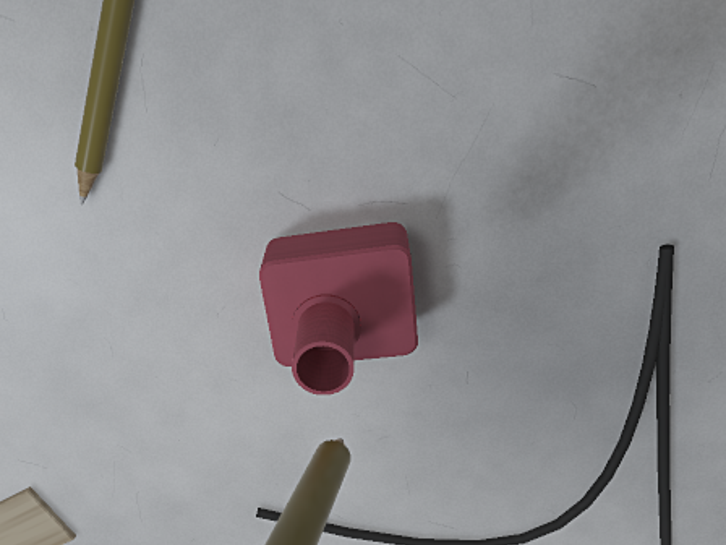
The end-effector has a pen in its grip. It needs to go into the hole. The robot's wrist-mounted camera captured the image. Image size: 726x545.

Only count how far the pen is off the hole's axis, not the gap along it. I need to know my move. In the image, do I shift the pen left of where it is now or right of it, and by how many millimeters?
Left of it, 5.7 mm
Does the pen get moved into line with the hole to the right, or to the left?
left
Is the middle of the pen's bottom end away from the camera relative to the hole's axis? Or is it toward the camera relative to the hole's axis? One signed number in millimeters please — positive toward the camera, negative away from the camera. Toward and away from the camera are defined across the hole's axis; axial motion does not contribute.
-4.1
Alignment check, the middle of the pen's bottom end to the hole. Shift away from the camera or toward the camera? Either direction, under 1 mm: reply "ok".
toward
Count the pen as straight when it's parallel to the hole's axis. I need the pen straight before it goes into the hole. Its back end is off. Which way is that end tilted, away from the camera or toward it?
Toward the camera.
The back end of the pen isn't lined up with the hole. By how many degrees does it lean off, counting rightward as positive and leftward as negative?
-9°
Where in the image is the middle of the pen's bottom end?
(341, 439)
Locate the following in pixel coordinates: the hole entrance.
(322, 369)
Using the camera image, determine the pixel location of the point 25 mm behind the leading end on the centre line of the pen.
(322, 478)
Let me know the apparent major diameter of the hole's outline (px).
53
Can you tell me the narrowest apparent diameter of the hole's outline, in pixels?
45
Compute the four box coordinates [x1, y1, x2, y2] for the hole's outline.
[296, 345, 349, 391]
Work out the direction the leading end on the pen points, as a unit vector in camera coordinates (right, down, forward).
[0.27, -0.25, 0.93]
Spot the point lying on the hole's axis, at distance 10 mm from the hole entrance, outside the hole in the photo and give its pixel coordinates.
(321, 388)
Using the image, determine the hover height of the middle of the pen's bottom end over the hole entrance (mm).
26.6
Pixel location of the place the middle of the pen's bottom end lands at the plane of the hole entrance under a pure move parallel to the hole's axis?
(342, 383)
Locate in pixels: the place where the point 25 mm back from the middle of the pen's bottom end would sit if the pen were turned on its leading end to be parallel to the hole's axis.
(339, 506)
